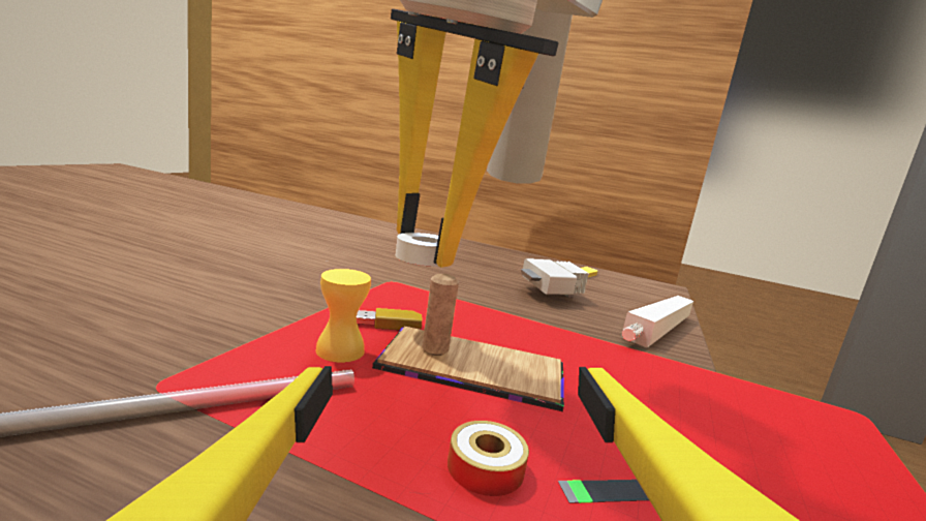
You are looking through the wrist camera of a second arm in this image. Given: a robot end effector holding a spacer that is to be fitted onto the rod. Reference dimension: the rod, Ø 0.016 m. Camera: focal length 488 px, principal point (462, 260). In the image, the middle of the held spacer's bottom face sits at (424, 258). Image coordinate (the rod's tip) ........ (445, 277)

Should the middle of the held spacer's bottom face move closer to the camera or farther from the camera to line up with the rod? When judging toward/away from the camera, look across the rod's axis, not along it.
closer

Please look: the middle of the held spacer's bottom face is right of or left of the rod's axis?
left

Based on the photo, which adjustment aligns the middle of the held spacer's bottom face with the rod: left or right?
right

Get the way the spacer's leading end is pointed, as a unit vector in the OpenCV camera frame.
[-0.13, 0.96, 0.23]

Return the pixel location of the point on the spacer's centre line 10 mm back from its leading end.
(425, 243)

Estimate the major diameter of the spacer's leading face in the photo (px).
57

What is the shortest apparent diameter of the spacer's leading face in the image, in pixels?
13

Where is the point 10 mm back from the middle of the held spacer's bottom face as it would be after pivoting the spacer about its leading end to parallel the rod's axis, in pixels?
(426, 243)

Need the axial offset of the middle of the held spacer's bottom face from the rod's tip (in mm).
0.8

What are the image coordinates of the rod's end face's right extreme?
(455, 278)

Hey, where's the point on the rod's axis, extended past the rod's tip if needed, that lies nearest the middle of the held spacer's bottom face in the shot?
(445, 275)

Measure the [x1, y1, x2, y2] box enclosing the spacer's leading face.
[395, 251, 452, 266]

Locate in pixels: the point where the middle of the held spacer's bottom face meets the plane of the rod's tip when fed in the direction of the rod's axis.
(423, 259)

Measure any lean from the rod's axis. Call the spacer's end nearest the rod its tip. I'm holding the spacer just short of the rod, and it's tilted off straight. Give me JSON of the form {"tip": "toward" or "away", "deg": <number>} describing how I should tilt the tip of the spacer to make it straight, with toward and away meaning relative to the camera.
{"tip": "away", "deg": 2}

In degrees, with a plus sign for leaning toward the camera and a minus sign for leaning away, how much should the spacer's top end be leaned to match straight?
+2°
